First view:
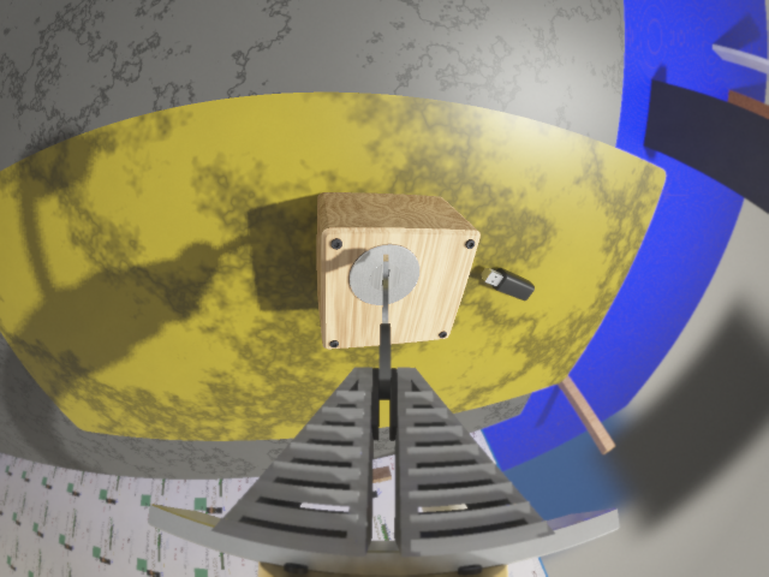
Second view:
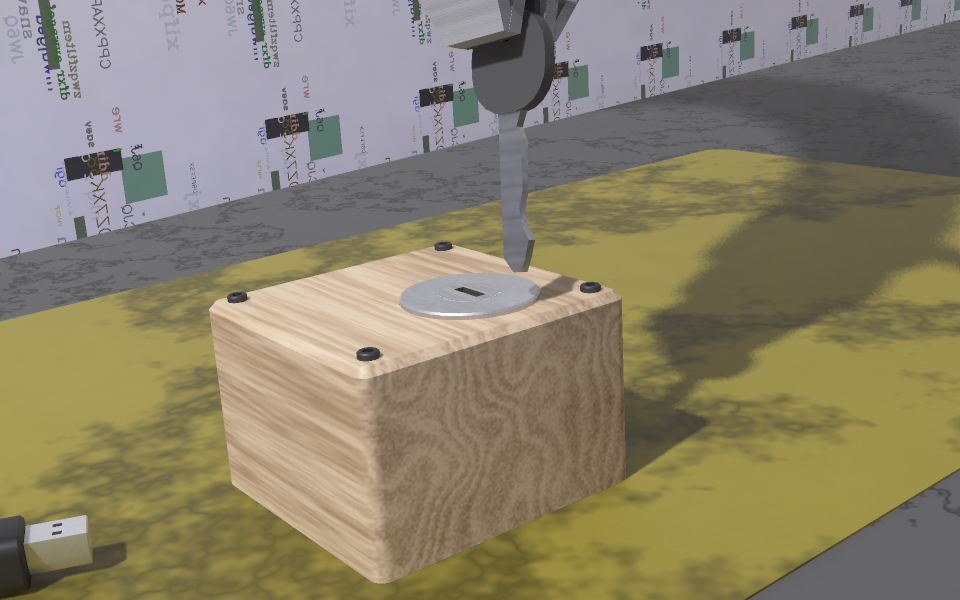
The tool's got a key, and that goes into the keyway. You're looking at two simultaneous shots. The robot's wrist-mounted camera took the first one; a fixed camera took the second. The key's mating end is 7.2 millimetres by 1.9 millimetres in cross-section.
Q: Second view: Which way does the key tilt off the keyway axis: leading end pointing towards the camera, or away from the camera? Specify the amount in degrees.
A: 18° towards

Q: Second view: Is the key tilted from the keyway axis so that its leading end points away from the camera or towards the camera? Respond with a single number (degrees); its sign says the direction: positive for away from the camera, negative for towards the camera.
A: -18

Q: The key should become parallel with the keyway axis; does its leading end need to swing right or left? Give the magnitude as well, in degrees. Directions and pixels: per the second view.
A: 1° right

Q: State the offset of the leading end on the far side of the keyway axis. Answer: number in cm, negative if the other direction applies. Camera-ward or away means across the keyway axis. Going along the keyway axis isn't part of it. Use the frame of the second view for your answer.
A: -0.9

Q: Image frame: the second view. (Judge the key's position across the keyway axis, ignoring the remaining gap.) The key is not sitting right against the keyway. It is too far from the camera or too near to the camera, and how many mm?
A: Too near to the camera, by 9 mm.
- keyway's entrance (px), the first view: (385, 277)
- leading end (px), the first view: (385, 256)
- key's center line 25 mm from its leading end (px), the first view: (385, 311)
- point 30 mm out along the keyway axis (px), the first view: (406, 328)
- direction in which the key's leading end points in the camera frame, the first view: [0.01, -0.76, 0.66]
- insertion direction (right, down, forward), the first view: [-0.23, -0.59, 0.78]
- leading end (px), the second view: (520, 272)
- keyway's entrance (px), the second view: (469, 291)
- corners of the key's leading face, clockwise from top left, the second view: (513, 272), (521, 271), (527, 271), (519, 272)
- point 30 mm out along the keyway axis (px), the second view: (460, 150)
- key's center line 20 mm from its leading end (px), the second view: (516, 173)
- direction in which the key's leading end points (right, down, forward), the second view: [0.04, 1.00, -0.01]
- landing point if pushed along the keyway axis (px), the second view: (522, 301)
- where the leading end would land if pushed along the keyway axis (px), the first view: (382, 248)
